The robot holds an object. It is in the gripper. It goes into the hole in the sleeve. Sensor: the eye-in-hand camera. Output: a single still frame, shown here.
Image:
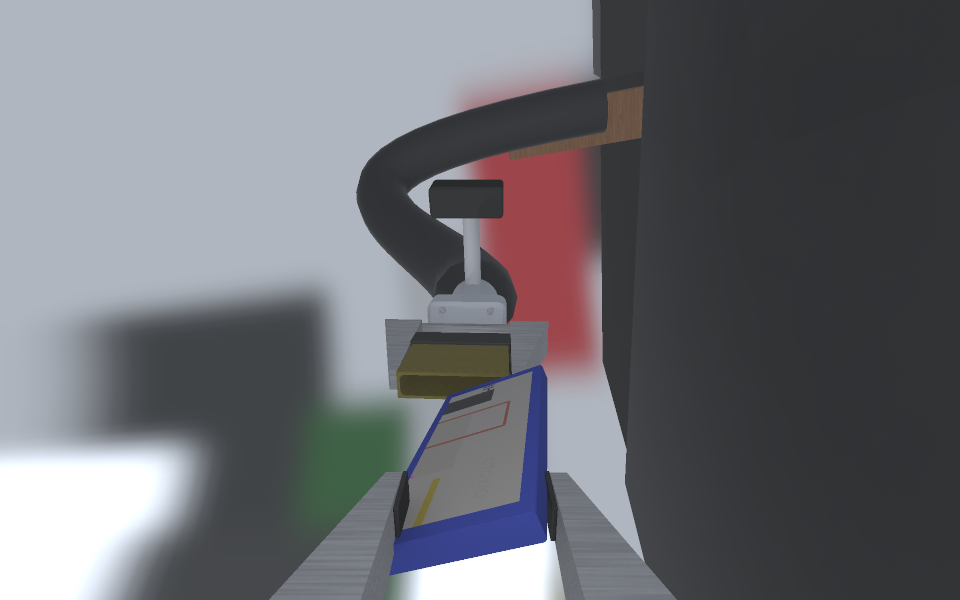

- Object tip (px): (495, 388)
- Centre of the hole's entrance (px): (452, 386)
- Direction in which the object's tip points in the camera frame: [0.17, -0.22, 0.96]
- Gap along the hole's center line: 0.0041 m
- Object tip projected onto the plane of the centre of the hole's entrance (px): (496, 384)
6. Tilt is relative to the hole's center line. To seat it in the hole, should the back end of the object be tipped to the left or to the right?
right
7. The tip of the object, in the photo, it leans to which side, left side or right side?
right
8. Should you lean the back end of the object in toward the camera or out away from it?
away
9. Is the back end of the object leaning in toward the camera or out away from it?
toward
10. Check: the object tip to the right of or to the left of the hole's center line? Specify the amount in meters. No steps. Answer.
0.0221 m right
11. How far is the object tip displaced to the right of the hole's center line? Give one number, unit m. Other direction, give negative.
0.0221
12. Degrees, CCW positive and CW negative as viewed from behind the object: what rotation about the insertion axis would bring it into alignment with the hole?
-23°
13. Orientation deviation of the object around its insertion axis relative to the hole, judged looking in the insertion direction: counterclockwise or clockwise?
counterclockwise
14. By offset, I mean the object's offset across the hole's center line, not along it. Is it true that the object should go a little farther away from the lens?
Yes
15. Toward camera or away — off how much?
4.9 mm toward the camera.
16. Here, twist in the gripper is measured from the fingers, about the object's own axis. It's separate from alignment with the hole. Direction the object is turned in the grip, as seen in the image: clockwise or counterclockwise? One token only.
counterclockwise
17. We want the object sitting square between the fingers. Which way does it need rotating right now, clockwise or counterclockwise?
It needs rotating clockwise, by 23°.
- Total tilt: 7 deg
